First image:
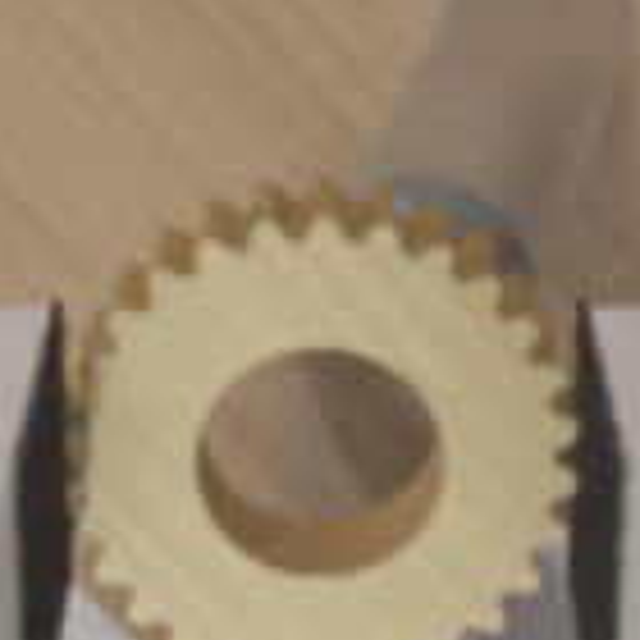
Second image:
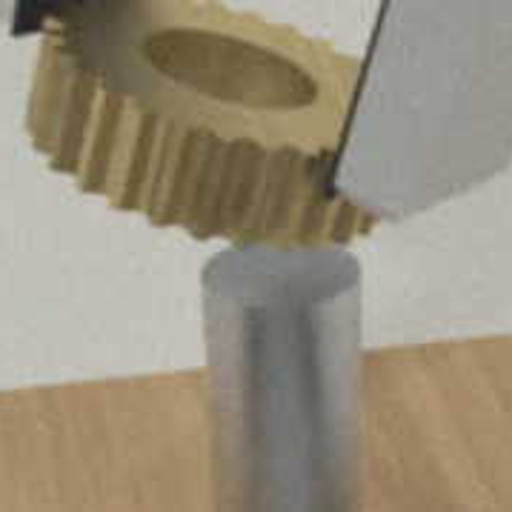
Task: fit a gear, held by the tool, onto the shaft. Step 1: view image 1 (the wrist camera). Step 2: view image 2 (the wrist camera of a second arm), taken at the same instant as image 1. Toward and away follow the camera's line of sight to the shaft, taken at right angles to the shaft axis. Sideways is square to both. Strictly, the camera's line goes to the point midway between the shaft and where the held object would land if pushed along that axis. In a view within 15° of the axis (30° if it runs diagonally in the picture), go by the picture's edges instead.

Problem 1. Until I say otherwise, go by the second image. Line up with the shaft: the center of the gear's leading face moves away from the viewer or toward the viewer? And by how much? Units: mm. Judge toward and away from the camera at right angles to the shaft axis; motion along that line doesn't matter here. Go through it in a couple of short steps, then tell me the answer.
The second image: leading end at (205, 163), shaft at (280, 271)
The first image: leading end at (320, 411), shaft at (424, 273)
Let g be the gap along the axis, d the offset away from the second image's camera, and s the offset to the right in the second image
s ≈ -5.3 mm
In the second image it looks 7.9 mm out along the axis: 0.9 g + 0.43 d + 0.01 s = 7.9
In the first image it looks -2.0 mm across the axis (right is positive): -0.83 d + 0.56 s = -2.0
Solving: g = 9.4 mm, d = -1.2 mm
Final answer: Away, 1.2 mm

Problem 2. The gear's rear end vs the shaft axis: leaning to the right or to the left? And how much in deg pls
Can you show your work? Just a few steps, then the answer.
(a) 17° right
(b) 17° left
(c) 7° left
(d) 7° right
Leading end at (205, 163)
10 mm back along its center line: (240, 32)
If it were straight, that would be at (197, 27)
The difference has a component of 42.1 px to the right
At about 14.26 px/mm, that's 42.1 / 14.26 = 3.0 mm
Its rear end leans asin(3.0 / 10) = 17° that way, so its leading end points to the left
Final answer: a
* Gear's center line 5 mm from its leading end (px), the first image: (320, 447)
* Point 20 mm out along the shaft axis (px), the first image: (337, 461)
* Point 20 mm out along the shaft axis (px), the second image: (272, 9)
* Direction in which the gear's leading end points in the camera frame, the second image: [-0.26, 0.78, 0.57]
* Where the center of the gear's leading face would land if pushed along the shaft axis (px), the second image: (211, 281)
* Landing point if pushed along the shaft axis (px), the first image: (360, 327)

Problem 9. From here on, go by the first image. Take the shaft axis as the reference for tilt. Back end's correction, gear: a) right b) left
b

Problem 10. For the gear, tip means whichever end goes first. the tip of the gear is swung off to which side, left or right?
left

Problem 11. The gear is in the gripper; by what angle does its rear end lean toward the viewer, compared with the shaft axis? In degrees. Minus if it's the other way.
14

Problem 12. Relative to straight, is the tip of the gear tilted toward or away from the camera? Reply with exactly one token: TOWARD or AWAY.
AWAY
